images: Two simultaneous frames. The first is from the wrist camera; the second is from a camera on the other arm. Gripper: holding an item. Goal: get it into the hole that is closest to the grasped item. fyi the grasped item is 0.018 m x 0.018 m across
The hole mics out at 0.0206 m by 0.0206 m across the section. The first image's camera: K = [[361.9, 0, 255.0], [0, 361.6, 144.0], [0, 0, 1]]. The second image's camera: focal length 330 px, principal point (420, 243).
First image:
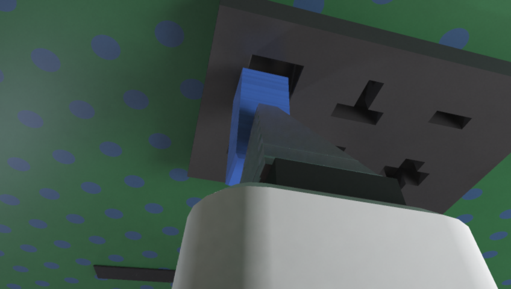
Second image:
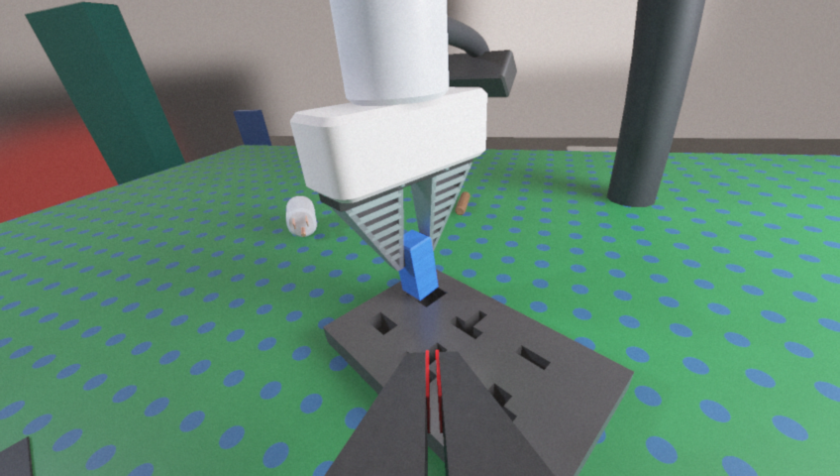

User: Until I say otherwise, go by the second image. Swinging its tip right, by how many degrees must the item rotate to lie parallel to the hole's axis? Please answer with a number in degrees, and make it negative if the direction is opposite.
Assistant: -4
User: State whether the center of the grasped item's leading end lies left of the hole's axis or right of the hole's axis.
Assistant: left
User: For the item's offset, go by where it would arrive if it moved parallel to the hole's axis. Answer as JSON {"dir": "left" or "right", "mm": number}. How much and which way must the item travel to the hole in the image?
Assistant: {"dir": "right", "mm": 4}
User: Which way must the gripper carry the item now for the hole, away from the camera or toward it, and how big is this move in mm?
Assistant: Toward the camera, 2 mm.
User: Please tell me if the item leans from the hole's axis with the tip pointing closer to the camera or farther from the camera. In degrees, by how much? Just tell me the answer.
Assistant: farther, 3°
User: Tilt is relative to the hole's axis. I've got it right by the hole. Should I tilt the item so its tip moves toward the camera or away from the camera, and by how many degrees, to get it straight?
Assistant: Tip toward the camera, 3°
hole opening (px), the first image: (270, 82)
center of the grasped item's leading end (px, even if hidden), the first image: (259, 87)
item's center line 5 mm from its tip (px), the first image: (259, 96)
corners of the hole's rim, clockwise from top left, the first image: (252, 55), (302, 66), (286, 105), (240, 96)
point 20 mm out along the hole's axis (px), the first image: (272, 114)
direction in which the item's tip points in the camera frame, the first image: [0.03, -0.77, 0.64]
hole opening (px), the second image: (426, 293)
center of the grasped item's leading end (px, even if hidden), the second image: (420, 289)
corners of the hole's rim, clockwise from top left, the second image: (406, 294), (426, 281), (447, 292), (426, 307)
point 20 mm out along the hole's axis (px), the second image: (424, 270)
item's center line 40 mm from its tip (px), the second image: (412, 242)
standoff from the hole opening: 3 mm
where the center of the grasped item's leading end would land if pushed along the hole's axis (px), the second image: (420, 292)
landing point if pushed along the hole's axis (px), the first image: (259, 83)
